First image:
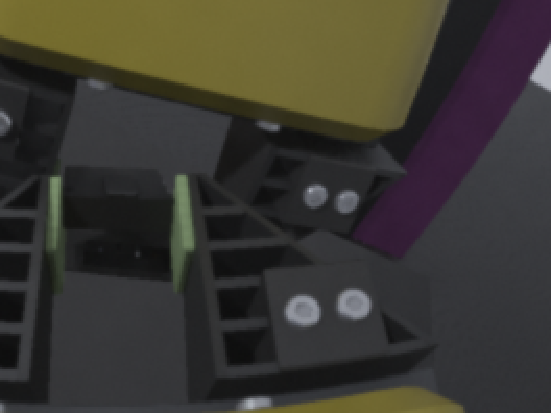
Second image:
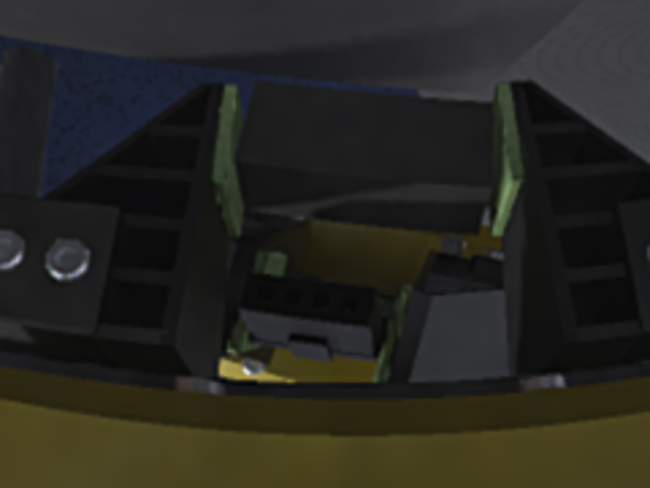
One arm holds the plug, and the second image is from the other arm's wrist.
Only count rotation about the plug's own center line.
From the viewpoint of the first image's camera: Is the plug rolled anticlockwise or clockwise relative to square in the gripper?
Clockwise
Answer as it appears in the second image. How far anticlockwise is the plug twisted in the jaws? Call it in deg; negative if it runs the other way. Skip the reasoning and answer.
6
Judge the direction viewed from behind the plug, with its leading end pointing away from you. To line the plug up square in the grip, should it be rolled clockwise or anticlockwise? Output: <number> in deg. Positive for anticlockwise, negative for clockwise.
6
